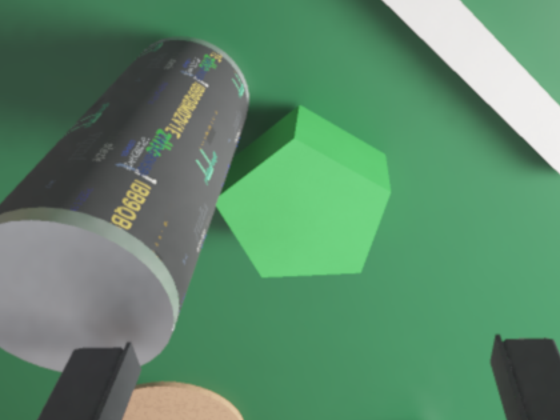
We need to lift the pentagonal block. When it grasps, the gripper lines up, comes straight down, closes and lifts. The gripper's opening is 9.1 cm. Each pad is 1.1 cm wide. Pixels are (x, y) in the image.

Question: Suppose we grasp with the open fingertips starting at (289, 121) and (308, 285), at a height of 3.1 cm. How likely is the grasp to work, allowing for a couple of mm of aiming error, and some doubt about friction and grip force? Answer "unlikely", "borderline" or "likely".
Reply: likely
